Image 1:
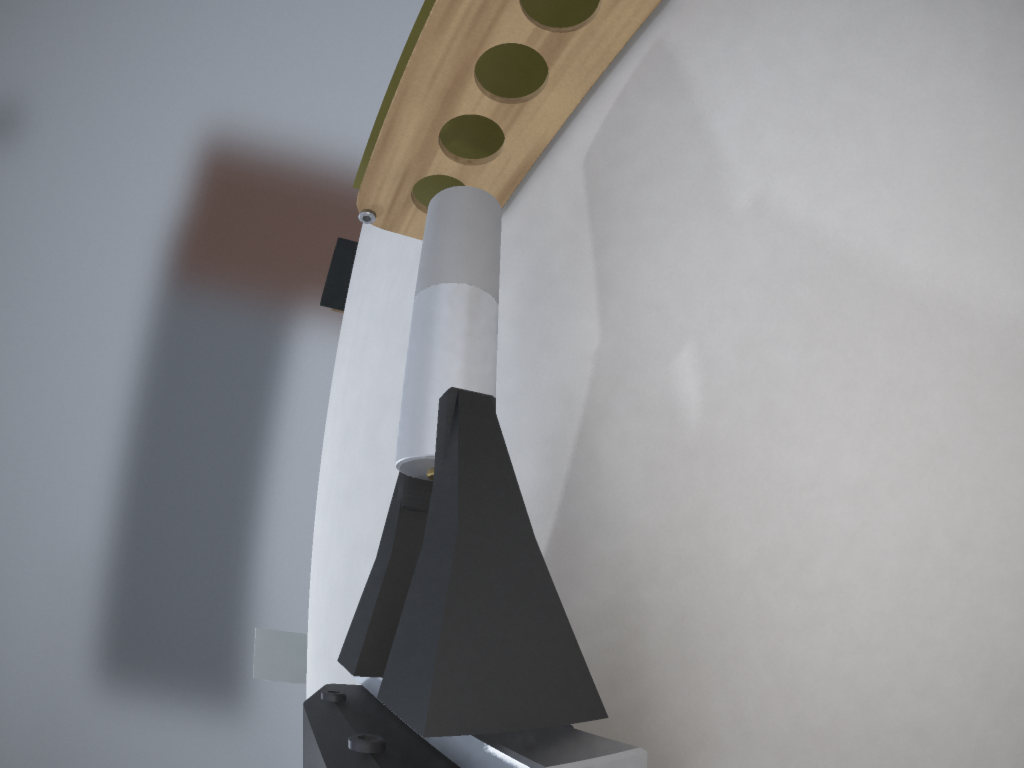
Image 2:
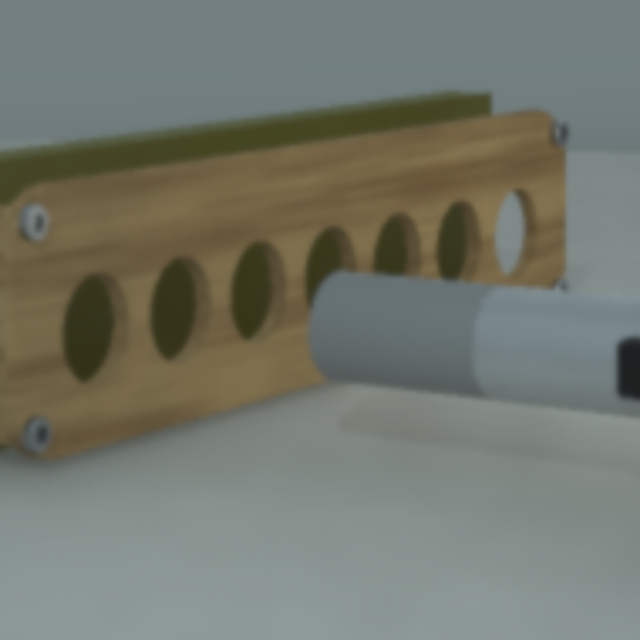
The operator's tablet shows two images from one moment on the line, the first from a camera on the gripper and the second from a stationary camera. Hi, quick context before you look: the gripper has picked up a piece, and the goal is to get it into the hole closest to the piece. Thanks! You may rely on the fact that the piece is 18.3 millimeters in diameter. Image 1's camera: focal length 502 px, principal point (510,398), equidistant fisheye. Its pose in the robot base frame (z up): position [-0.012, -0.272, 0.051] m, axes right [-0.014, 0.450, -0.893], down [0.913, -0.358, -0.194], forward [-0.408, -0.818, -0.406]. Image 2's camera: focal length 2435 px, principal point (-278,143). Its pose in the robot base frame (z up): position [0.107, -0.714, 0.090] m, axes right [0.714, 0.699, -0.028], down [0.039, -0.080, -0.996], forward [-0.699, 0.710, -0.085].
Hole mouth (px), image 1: (471,140)
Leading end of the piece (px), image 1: (464,211)
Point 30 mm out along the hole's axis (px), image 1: (464,212)
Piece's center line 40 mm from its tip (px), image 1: (452,352)
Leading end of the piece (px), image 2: (335,326)
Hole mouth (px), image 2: (181,310)
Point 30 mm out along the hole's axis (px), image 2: (333,325)
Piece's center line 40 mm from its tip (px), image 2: (565,350)
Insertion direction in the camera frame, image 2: [-0.71, -0.04, 0.70]
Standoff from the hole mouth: 30 mm
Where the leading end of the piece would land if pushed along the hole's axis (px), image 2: (182,310)
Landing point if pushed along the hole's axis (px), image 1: (472,140)
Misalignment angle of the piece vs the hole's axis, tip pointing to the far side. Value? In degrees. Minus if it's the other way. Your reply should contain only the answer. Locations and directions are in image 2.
0
